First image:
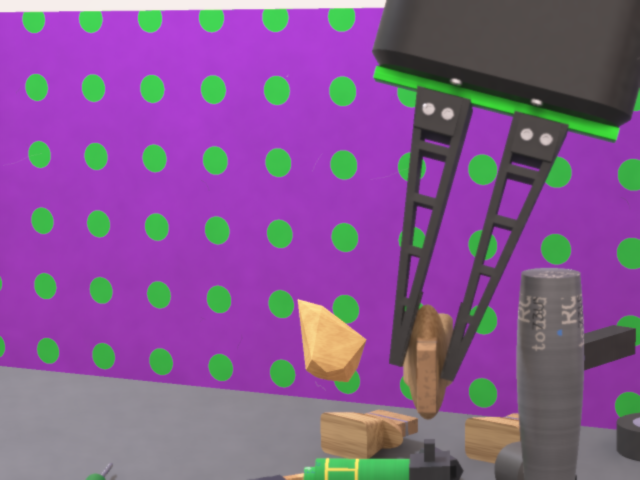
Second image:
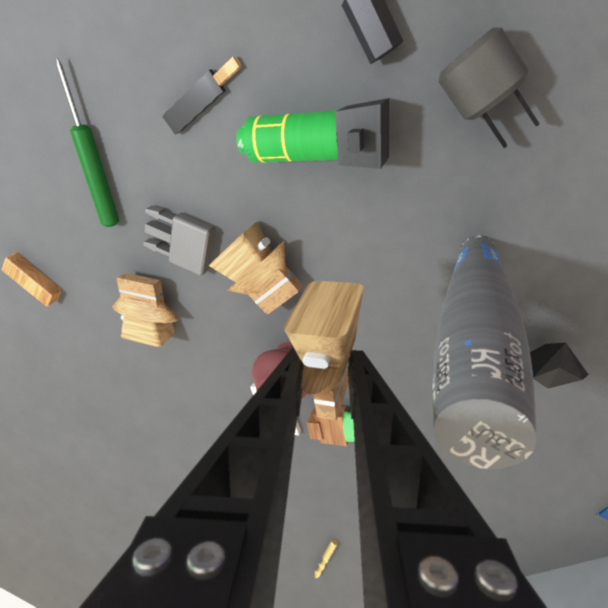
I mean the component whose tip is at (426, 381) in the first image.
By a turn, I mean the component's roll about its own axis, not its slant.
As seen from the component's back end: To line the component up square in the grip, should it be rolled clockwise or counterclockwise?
counterclockwise
